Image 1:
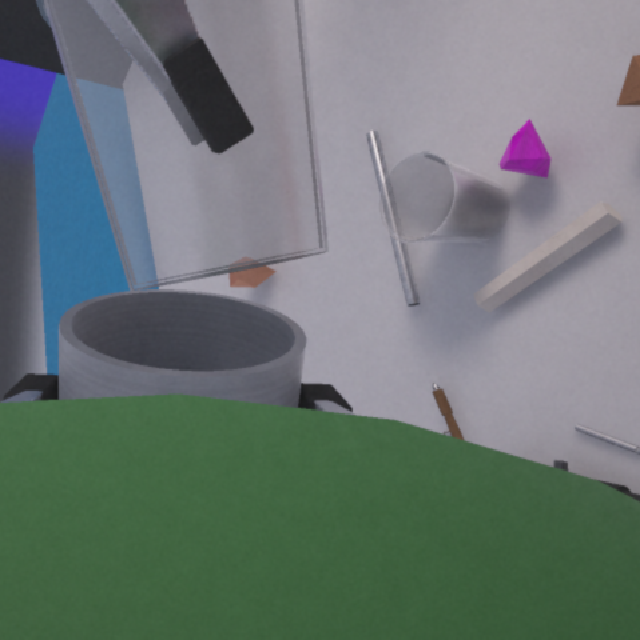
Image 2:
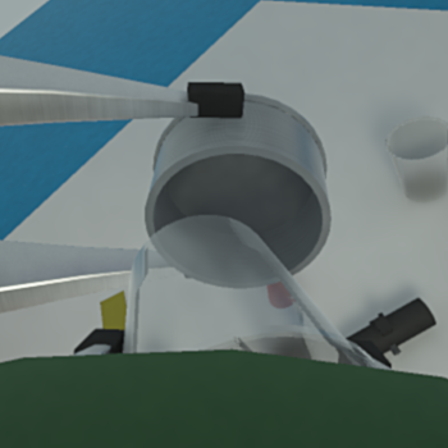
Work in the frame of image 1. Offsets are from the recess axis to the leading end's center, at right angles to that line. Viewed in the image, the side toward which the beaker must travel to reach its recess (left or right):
Left
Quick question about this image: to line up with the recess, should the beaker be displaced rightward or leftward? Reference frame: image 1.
It should be displaced leftward.
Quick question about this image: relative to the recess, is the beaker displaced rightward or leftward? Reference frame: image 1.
It's displaced rightward.
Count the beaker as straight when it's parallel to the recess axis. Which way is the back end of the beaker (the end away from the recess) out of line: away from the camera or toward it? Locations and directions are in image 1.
Away from the camera
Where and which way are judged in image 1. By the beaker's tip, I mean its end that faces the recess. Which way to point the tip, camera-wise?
Away from the camera.
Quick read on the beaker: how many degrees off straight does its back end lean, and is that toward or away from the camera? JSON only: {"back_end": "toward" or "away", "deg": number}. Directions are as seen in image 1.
{"back_end": "away", "deg": 13}
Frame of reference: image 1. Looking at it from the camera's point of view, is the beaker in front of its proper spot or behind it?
front
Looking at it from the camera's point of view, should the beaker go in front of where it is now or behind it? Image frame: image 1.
behind
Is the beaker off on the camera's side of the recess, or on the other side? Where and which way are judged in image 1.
the camera's side
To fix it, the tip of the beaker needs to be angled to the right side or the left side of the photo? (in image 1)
It needs to be angled to the left side.
